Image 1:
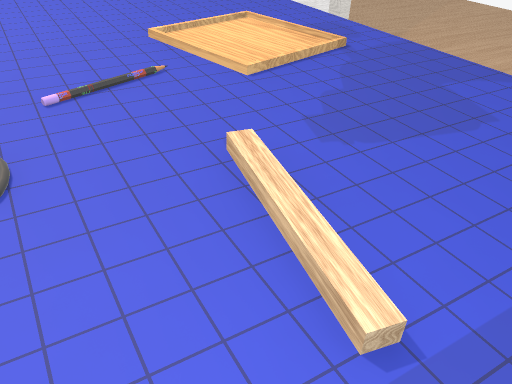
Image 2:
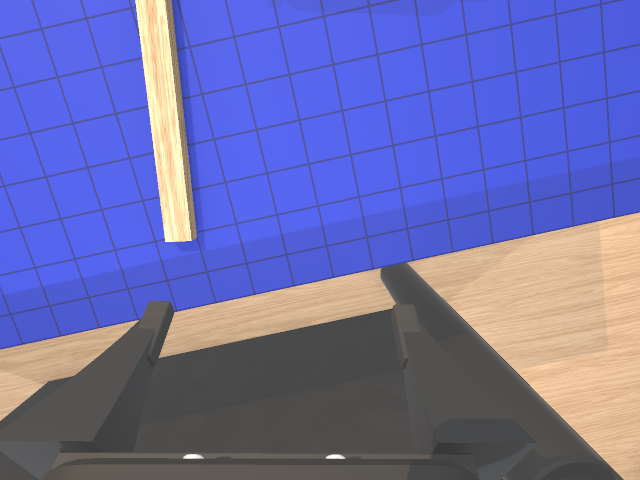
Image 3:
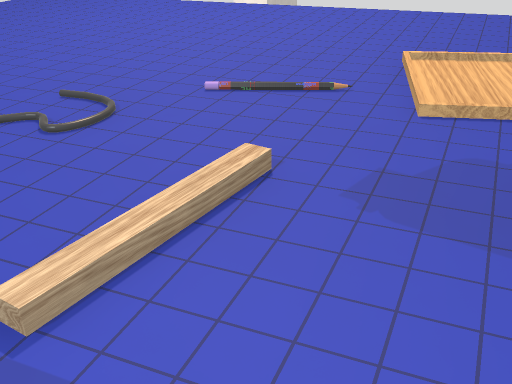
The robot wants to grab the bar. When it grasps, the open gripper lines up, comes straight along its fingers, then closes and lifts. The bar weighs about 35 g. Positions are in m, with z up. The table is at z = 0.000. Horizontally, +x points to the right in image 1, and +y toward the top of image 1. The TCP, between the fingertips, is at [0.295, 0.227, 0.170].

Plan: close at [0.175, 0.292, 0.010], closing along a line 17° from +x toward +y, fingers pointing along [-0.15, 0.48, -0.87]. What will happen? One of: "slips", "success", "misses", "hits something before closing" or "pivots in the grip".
success
